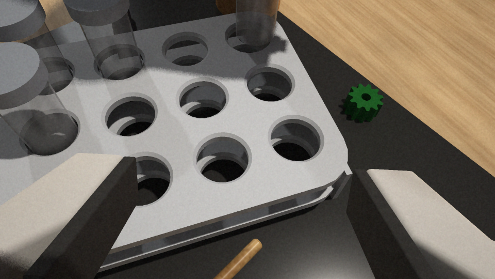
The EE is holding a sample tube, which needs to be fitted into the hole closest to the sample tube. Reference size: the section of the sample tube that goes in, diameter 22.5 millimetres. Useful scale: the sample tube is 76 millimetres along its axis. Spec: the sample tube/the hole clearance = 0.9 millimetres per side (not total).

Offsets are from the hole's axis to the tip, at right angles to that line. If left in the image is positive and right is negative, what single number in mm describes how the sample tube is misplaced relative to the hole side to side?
-3.9 mm
